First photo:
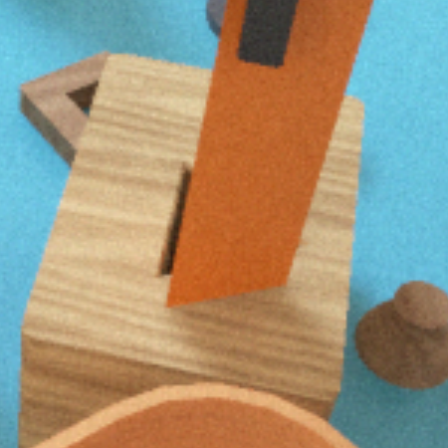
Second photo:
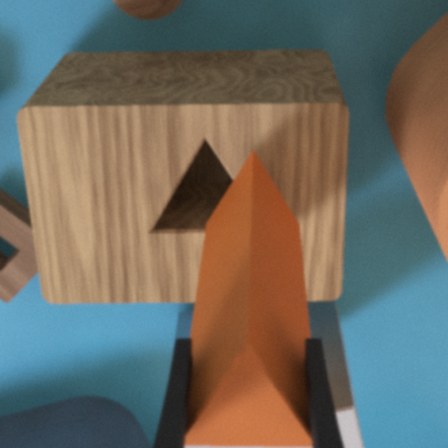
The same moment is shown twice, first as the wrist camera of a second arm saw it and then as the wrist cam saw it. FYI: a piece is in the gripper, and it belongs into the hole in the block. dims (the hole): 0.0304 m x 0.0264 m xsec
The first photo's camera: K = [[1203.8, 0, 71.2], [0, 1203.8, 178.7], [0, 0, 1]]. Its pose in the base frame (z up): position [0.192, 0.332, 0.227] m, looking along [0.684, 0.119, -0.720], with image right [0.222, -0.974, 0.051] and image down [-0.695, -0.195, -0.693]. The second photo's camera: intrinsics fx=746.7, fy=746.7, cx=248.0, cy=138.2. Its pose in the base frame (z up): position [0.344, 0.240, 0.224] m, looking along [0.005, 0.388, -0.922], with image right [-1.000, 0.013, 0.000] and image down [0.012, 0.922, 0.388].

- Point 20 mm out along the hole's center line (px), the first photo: x=231, y=155
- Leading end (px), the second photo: x=253, y=199
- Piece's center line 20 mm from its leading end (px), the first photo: x=229, y=198
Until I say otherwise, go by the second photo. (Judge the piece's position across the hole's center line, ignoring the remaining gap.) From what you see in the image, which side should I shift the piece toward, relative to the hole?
The left
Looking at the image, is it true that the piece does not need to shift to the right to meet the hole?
Yes
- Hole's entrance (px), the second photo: x=207, y=201
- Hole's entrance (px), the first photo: x=216, y=226
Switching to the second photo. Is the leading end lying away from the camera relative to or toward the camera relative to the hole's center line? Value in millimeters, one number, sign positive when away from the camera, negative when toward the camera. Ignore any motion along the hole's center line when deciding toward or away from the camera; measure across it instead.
-1.5
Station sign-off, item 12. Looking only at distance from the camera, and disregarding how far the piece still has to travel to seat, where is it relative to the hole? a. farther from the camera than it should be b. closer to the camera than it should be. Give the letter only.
b
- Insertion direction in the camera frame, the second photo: [0.00, -0.39, 0.92]
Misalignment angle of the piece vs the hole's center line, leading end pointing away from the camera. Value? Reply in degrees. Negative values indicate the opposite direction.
+1
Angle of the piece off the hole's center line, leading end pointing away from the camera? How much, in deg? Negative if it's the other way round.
+1
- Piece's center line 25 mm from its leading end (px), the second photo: x=251, y=247
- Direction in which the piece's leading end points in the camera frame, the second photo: [0.02, -0.37, 0.93]
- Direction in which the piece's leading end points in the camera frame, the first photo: [-0.07, 0.70, 0.71]
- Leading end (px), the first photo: x=212, y=270
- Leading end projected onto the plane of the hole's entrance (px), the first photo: x=211, y=271
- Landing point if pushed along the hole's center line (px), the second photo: x=253, y=198
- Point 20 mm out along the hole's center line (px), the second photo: x=203, y=240
